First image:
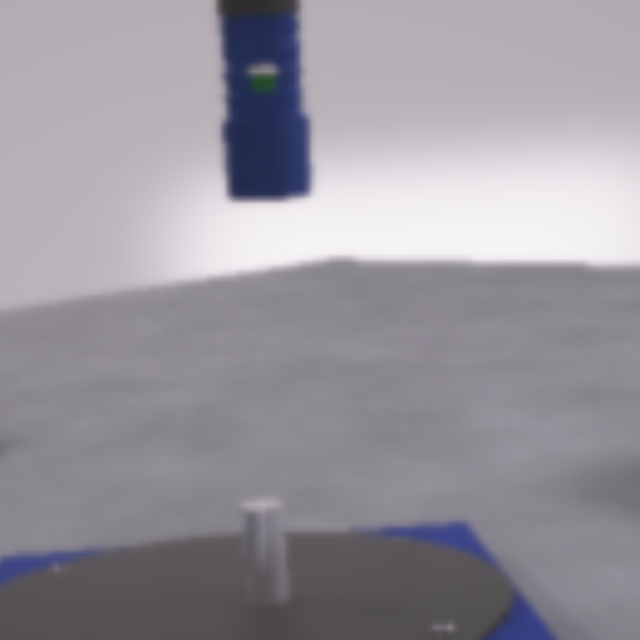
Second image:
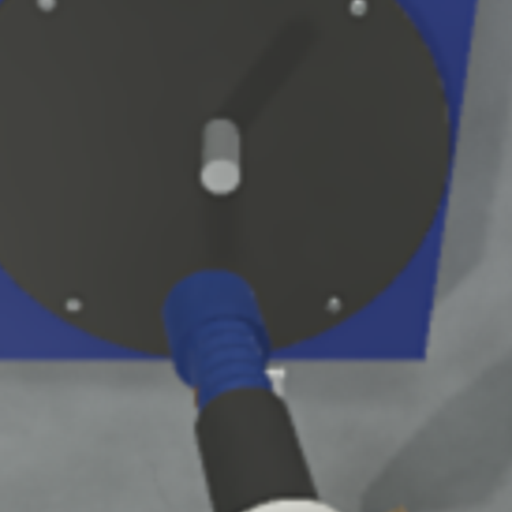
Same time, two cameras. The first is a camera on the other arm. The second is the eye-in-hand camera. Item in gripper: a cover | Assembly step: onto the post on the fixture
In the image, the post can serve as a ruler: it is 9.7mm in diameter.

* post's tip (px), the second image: [220, 176]
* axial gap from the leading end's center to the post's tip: 67.7 mm
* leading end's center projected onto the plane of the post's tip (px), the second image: [211, 151]
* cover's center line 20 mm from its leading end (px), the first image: [263, 95]
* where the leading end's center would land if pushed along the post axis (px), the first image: [291, 500]
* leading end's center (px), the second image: [209, 308]
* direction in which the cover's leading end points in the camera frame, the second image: [-0.22, -0.55, 0.80]
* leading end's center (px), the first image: [270, 196]

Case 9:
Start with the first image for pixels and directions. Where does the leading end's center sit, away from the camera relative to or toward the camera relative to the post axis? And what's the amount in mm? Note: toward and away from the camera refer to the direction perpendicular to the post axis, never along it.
away, 2.5 mm

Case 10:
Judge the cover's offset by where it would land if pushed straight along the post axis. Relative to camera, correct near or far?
Near
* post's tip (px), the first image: [261, 504]
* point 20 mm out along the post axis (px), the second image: [221, 216]

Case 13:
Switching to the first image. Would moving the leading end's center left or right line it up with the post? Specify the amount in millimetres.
left, 7.2 mm

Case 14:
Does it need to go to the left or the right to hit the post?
left
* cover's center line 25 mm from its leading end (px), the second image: [231, 387]

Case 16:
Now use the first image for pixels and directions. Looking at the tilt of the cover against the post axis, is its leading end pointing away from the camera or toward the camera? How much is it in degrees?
away, 10°
